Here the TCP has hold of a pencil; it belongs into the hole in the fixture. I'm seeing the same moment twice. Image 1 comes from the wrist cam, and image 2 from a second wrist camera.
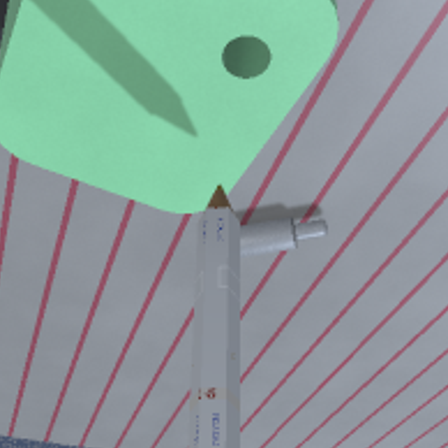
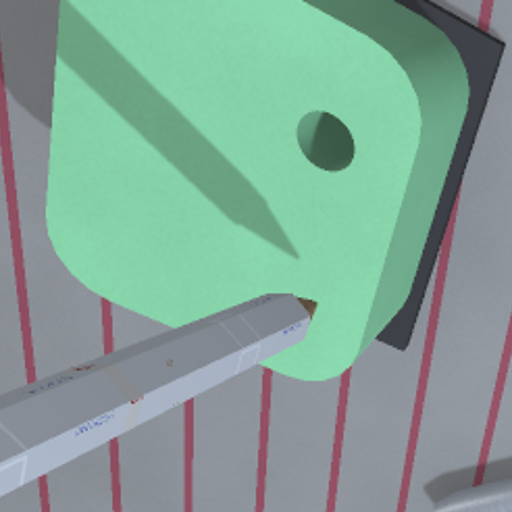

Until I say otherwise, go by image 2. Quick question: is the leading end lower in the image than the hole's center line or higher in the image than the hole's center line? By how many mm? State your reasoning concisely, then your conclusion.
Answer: Leading end at (315, 303), hole at (325, 141)
Gap along the axis ≈ 9.3 mm
Pushed straight in, it lands at (333, 287)
Its miss has a component of 150.1 px down in the image
Scale that way ≈ 5.73 px/mm
Offset = 150.1 / 5.73 = 26.2 mm
Answer: lower, 26.2 mm

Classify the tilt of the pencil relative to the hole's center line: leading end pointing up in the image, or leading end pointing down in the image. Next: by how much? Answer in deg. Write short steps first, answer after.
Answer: Leading end at (315, 303)
50 mm back along its center line: (157, 373)
If it were straight, that would be at (179, 425)
The difference has a component of 54.1 px up in the image
At about 7.14 px/mm, that's 54.1 / 7.14 = 7.6 mm
Its back end leans asin(7.6 / 50) = 9° that way, so its leading end points down in the image
Answer: down, 9°
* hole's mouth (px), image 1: (246, 57)
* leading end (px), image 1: (219, 186)
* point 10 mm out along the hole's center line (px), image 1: (247, 93)
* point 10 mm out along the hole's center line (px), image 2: (303, 153)
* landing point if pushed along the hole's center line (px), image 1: (219, 155)

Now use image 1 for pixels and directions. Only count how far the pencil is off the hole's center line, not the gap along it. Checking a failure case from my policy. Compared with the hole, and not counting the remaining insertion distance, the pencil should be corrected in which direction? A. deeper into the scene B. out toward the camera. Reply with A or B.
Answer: B

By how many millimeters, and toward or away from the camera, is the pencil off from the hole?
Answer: 26.2 mm away from the camera.
